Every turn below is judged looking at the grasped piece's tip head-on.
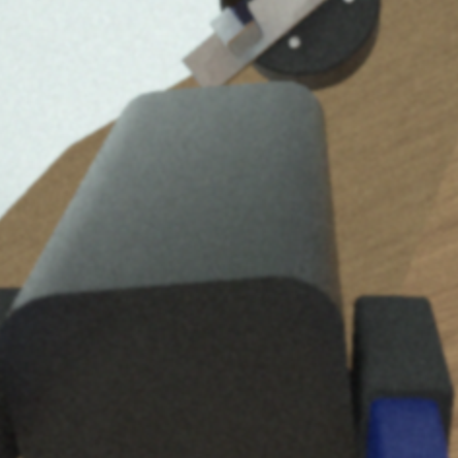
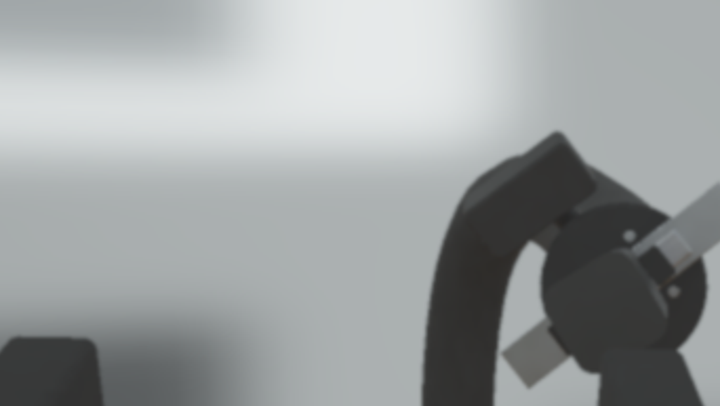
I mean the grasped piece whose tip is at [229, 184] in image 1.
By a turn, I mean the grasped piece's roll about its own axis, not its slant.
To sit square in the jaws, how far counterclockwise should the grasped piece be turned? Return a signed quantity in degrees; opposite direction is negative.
7
